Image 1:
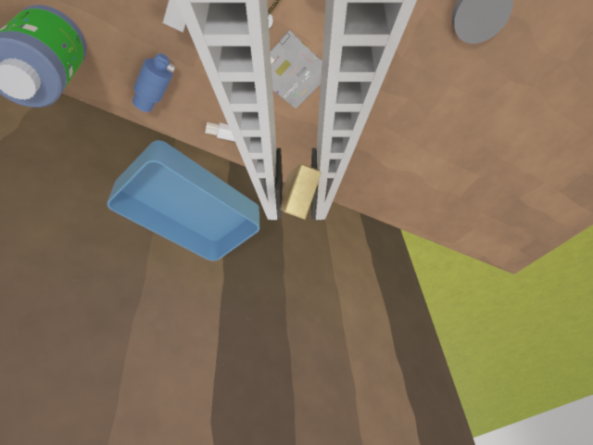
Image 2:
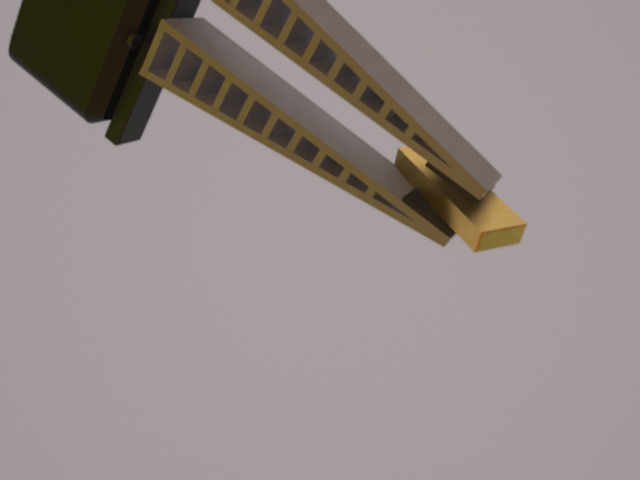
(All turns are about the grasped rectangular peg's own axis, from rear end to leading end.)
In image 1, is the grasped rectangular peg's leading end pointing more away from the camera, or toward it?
away

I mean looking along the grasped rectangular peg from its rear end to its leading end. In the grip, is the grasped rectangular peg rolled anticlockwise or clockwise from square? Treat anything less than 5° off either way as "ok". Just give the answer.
clockwise

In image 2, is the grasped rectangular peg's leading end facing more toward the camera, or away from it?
toward

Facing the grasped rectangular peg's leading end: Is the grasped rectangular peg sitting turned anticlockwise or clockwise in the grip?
anticlockwise

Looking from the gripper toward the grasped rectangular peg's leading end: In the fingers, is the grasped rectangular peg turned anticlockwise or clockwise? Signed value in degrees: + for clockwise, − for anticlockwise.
19

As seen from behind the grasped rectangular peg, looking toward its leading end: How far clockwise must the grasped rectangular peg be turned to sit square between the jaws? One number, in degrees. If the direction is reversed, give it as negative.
-19
